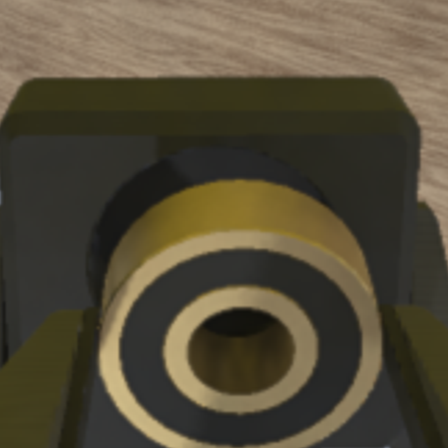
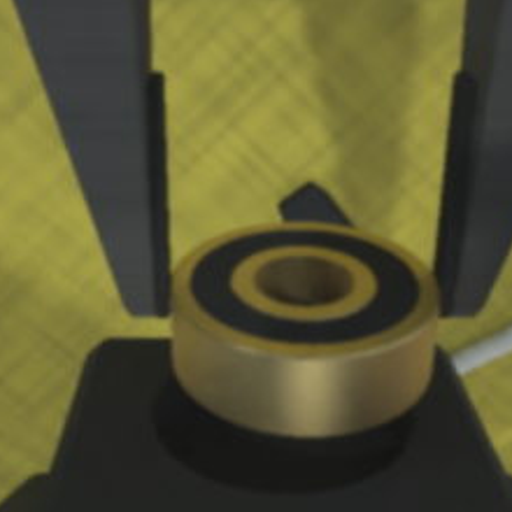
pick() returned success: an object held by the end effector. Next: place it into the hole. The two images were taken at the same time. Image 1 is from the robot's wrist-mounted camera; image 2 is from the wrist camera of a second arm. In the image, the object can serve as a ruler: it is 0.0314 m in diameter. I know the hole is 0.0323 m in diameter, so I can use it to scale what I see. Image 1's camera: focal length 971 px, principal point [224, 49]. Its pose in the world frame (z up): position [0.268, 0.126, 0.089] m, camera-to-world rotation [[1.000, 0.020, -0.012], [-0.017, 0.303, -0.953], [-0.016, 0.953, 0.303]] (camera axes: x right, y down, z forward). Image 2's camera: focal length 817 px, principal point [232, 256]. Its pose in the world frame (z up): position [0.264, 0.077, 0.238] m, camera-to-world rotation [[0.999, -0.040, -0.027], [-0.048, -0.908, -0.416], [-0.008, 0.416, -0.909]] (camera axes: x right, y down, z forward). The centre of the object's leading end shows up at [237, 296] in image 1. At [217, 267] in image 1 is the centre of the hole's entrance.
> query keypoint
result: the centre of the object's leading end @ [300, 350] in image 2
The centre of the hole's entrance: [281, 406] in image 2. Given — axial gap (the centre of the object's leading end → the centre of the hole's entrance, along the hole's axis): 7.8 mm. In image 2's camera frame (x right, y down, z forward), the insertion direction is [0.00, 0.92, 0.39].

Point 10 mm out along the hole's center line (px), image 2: [283, 336]
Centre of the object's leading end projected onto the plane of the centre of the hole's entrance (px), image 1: [234, 264]
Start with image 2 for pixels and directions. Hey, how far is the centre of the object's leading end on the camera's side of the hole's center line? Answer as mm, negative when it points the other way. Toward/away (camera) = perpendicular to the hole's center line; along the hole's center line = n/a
-0.6
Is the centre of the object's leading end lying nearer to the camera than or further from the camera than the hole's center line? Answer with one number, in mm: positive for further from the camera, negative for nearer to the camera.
+0.6
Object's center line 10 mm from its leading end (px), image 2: [303, 280]
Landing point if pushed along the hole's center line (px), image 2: [298, 404]
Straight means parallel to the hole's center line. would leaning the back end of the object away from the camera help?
yes
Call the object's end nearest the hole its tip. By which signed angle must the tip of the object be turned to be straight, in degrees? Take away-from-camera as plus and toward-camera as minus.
-5°
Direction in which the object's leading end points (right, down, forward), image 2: [0.00, 0.88, 0.48]
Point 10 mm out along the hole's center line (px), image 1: [219, 310]
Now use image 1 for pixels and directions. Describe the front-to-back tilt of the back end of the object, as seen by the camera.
Leaning away from the camera
